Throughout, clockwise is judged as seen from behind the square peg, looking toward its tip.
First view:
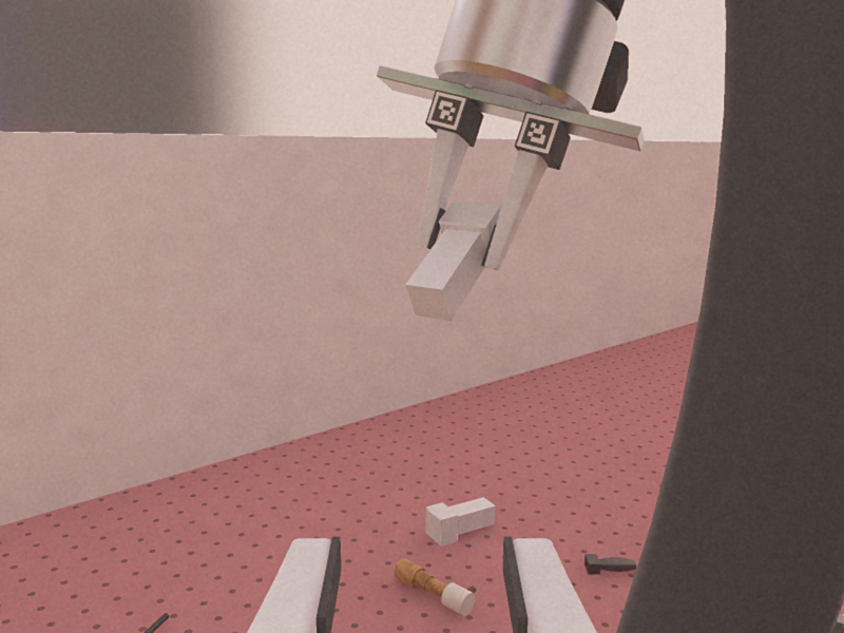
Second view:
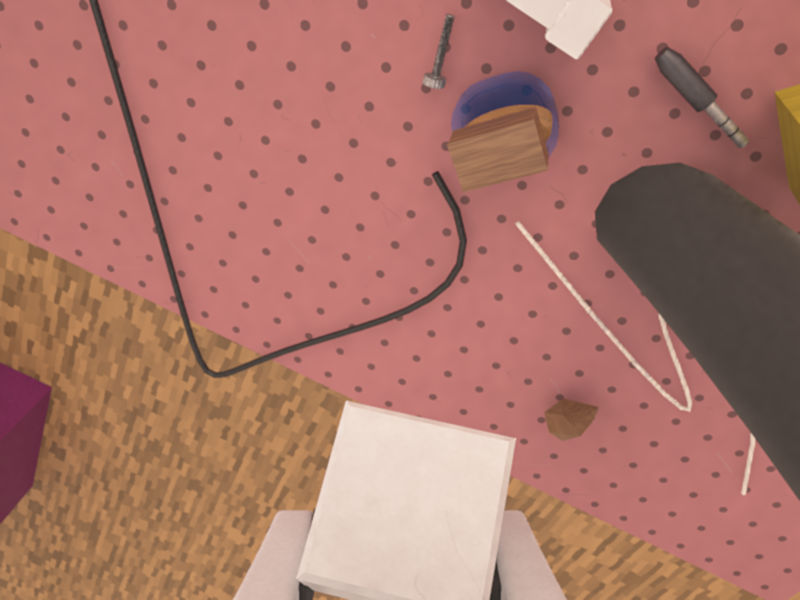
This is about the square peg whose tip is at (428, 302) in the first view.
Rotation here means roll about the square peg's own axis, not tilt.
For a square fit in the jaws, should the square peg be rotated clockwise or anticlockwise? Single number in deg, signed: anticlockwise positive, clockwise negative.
13
